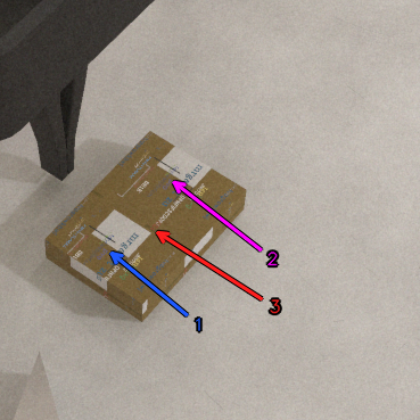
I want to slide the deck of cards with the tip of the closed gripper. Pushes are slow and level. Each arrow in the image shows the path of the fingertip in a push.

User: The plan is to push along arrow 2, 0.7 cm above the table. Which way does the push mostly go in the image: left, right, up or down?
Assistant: left

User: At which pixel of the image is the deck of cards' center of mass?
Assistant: (146, 223)

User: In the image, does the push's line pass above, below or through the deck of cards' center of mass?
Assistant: Above it

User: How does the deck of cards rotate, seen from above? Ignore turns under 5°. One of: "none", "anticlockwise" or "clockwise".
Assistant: anticlockwise
